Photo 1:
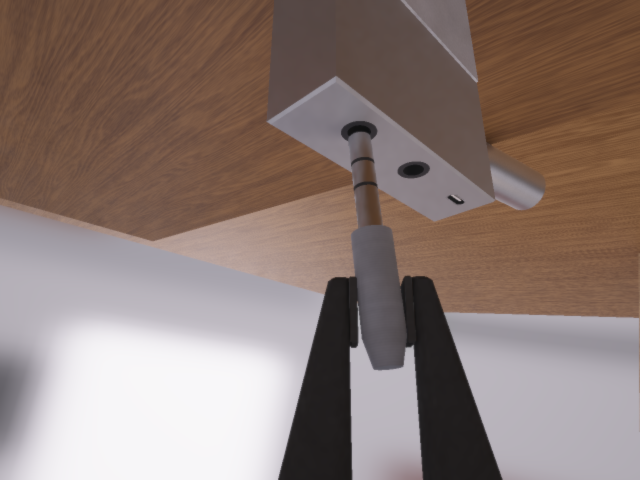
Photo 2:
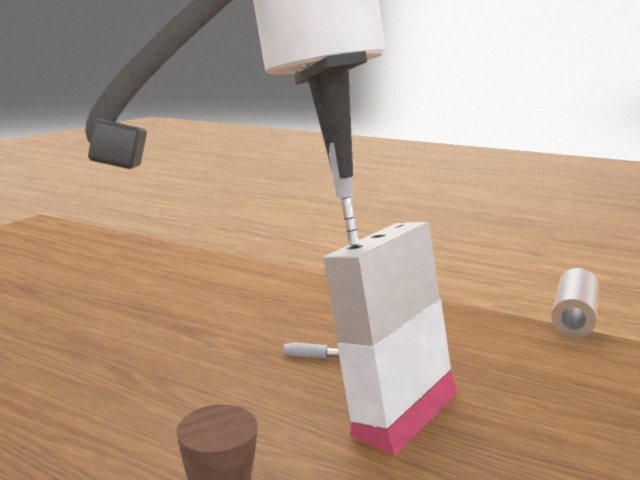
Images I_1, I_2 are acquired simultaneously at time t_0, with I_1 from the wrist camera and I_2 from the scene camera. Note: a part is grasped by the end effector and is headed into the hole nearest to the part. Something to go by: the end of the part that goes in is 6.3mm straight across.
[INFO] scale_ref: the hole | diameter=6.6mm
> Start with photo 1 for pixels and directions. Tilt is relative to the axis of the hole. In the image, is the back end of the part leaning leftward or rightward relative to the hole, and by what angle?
Rightward, 4°
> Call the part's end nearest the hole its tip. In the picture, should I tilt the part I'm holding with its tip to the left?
No
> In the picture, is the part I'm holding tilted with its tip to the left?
Yes
